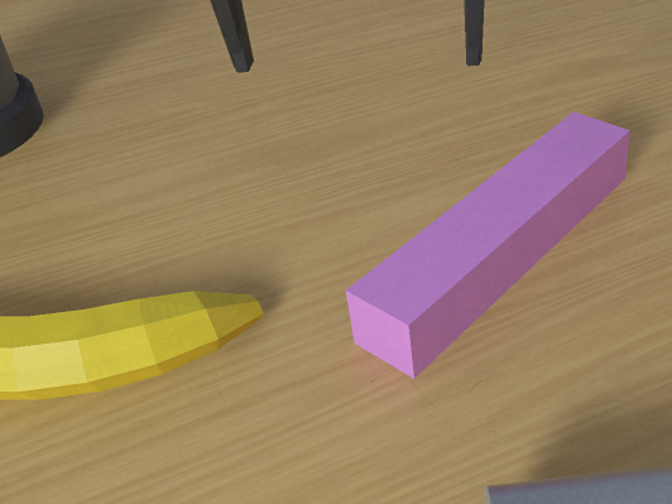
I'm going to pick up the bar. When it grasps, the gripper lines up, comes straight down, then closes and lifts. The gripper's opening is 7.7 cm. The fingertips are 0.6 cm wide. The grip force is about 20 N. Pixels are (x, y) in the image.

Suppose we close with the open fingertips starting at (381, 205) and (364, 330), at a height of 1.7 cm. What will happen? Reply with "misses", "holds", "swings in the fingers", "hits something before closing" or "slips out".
slips out
